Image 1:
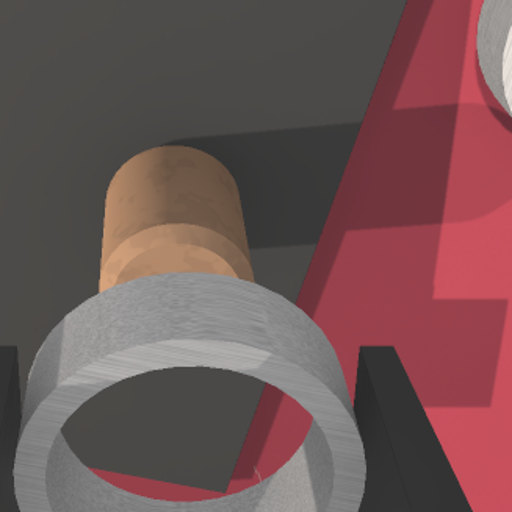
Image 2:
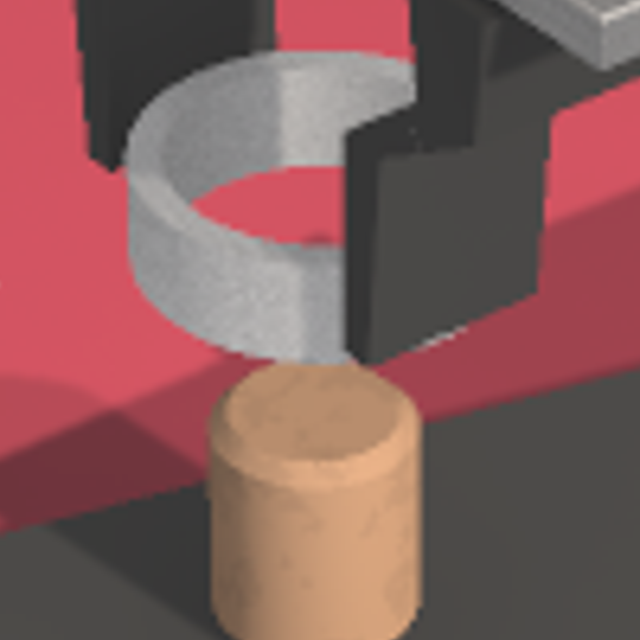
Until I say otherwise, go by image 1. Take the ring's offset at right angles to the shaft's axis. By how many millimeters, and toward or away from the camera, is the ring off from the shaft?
1.6 mm away from the camera.
